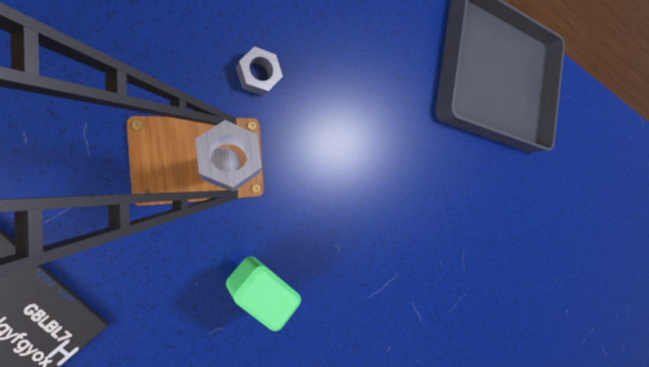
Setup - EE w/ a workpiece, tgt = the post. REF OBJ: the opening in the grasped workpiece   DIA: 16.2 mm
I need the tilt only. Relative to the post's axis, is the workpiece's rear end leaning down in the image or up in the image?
up
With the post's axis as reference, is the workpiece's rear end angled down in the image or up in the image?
up
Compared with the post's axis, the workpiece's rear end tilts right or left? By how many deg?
9 degrees left
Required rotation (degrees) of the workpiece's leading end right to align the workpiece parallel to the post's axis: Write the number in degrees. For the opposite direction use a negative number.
-9
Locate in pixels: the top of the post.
(224, 162)
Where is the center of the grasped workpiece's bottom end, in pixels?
(229, 160)
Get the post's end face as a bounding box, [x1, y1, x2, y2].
[209, 148, 238, 177]
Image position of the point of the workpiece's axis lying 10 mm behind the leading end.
(229, 155)
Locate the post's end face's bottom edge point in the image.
(224, 177)
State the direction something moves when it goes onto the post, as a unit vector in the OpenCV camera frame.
[-0.42, 0.01, 0.91]
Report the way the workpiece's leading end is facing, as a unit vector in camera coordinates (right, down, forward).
[-0.27, 0.18, 0.95]
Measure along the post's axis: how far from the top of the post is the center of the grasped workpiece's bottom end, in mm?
Hard to tell when looking along the axis: probably 0 to 18 mm. A side view would settle it.
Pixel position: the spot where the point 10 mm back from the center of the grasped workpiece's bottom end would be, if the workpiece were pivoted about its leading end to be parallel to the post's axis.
(232, 159)
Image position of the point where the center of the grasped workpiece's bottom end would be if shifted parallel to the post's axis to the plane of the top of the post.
(224, 163)
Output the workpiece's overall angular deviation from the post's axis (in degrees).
13
